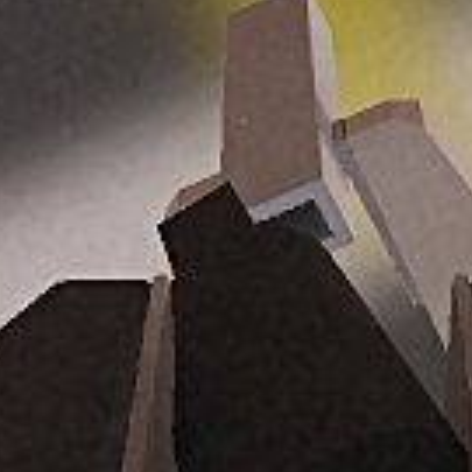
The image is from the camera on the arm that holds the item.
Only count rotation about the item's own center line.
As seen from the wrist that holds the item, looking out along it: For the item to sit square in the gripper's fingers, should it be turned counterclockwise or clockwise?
clockwise

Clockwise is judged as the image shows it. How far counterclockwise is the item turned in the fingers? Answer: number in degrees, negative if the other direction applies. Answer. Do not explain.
28

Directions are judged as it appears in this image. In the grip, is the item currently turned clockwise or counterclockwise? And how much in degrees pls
counterclockwise, 28°

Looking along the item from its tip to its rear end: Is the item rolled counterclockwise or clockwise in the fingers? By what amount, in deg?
clockwise, 28°
